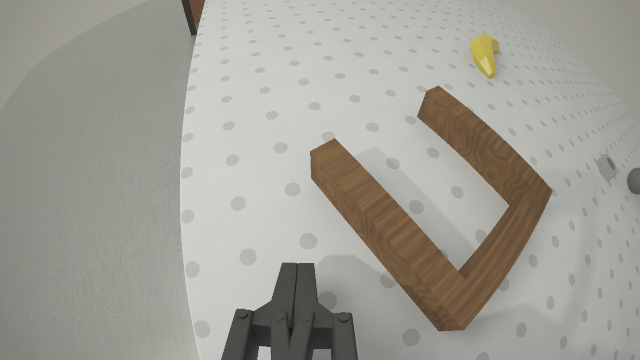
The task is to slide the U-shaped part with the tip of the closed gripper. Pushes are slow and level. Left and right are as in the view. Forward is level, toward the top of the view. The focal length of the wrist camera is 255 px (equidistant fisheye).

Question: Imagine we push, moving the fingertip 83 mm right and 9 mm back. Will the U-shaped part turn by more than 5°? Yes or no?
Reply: Yes

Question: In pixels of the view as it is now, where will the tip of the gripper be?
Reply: [447, 283]

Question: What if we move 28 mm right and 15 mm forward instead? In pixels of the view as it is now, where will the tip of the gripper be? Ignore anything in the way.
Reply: [350, 249]

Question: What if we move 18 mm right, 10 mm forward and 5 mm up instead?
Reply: [332, 254]

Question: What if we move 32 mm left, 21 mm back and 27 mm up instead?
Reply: [218, 305]
